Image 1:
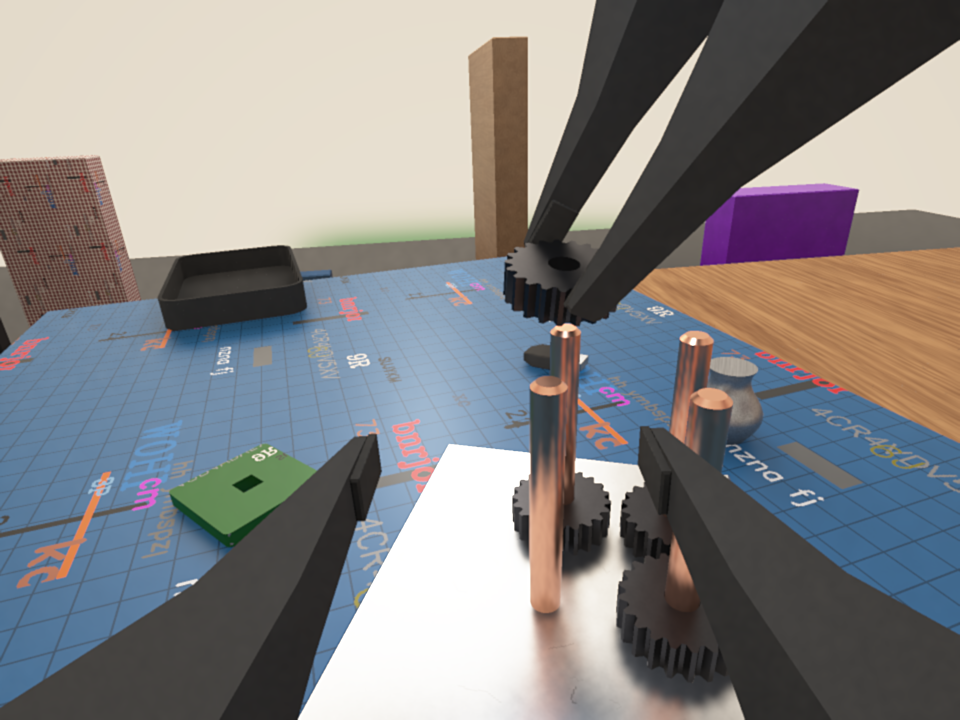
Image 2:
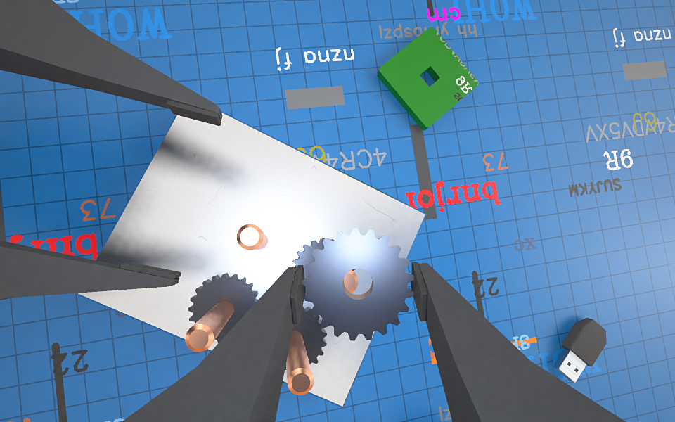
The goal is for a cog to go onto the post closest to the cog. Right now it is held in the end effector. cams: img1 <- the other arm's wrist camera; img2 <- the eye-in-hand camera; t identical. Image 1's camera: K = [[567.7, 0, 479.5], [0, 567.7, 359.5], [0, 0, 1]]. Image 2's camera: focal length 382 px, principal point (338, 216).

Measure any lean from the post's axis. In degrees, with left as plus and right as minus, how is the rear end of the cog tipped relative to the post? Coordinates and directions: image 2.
+12°
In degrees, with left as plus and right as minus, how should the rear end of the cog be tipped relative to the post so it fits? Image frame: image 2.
-12°
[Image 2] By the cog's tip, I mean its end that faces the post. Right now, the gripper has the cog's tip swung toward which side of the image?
Right
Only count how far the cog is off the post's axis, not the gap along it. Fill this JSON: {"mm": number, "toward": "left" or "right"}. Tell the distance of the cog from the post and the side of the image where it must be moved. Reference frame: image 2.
{"mm": 1.8, "toward": "left"}
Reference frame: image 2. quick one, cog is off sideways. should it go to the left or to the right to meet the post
to the left
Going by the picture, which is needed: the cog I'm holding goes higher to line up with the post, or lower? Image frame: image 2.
lower
